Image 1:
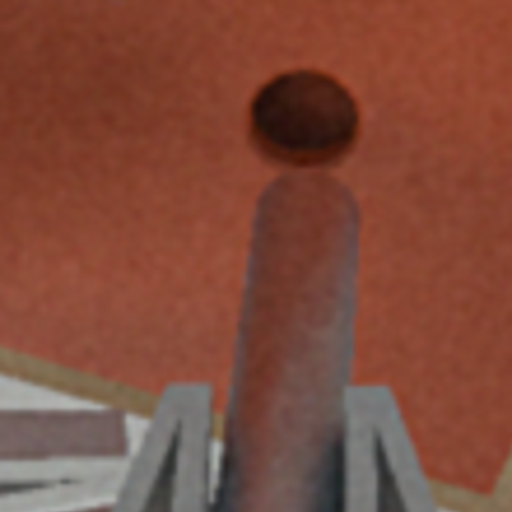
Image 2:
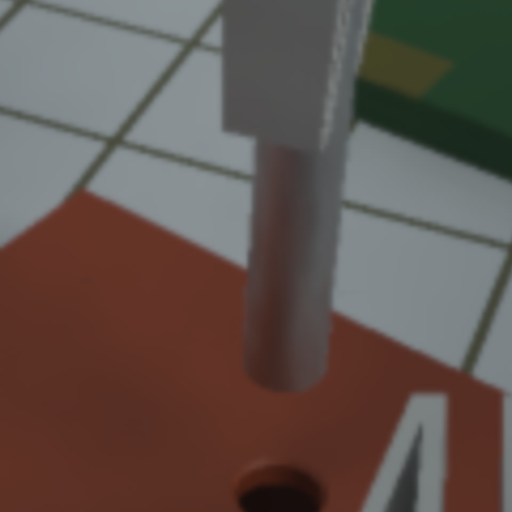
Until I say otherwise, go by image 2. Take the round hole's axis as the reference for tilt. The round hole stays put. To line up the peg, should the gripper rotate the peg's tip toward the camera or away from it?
Rotate the tip 2° toward the camera.
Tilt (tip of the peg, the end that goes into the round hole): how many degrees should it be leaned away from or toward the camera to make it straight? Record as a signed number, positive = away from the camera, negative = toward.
-2°
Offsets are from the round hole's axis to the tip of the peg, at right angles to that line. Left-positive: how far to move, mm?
-0.7 mm
